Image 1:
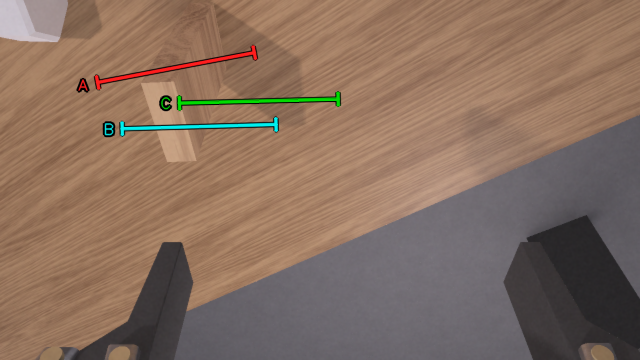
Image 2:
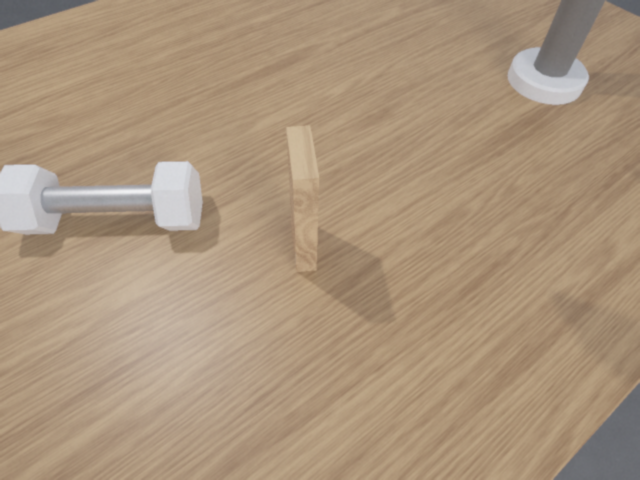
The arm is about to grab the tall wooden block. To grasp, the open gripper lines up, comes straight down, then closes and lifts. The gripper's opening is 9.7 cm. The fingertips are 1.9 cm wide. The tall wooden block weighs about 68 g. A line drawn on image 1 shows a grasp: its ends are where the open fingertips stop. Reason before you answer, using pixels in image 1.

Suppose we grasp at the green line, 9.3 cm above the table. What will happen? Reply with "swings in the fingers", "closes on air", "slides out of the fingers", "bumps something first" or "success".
Open fingertips: (179, 103) and (338, 99)
Way in: a finger hits the tall wooden block at (164, 112).
Answer: bumps something first
